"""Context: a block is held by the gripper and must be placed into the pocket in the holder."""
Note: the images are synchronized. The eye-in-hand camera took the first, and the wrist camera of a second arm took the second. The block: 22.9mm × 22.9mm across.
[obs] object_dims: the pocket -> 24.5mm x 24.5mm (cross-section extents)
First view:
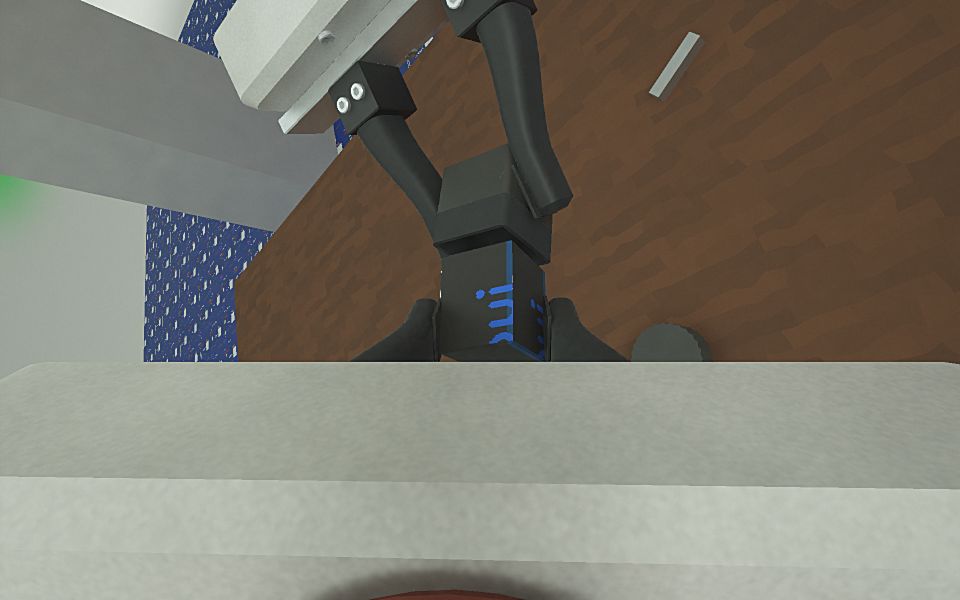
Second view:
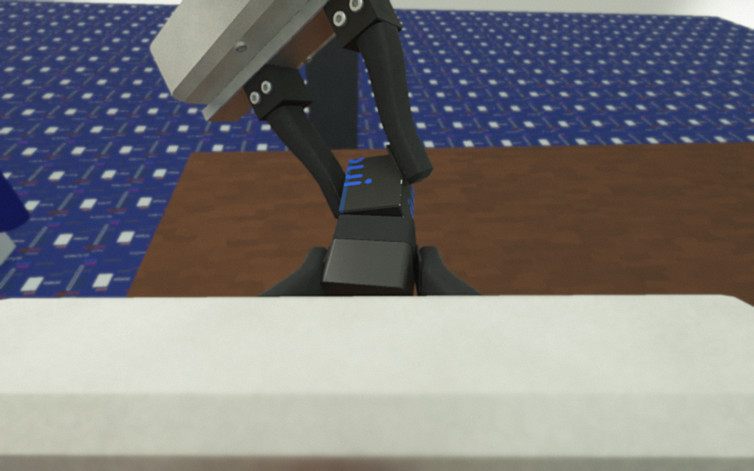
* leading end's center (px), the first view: [494, 263]
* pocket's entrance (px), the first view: [492, 253]
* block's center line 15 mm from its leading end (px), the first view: [494, 310]
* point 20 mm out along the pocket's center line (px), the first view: [486, 314]
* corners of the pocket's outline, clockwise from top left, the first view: [436, 244], [502, 226], [546, 262], [483, 275]
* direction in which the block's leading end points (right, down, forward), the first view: [0.01, -0.93, 0.37]
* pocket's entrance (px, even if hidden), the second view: [379, 239]
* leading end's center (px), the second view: [376, 229]
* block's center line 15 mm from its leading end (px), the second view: [379, 200]
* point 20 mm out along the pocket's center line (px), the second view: [387, 199]
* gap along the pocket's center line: 4 mm
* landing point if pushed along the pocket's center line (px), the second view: [374, 237]
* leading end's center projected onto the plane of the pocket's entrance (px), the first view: [495, 251]
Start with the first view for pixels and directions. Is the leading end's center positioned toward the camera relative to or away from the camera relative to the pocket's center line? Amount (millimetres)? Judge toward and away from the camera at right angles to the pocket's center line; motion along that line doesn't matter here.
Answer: 2 mm toward
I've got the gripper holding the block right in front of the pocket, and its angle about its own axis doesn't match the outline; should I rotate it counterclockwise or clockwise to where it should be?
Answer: Rotate it 7° counterclockwise.
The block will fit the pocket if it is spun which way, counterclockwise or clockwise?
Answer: counterclockwise
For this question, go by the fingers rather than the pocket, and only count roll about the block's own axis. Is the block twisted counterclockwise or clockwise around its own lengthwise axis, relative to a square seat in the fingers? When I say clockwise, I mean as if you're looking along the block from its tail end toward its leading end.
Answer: counterclockwise
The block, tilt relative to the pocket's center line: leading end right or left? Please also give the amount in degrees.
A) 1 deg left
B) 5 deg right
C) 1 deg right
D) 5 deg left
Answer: D
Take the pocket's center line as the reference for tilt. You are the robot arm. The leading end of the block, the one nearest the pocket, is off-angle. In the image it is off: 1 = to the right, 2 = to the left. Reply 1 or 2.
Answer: 2
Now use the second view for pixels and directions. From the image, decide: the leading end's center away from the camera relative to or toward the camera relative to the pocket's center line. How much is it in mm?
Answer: 0 mm
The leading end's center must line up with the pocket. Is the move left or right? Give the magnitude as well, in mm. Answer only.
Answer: 2 mm right
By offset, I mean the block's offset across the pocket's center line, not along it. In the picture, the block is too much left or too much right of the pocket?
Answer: Too much left
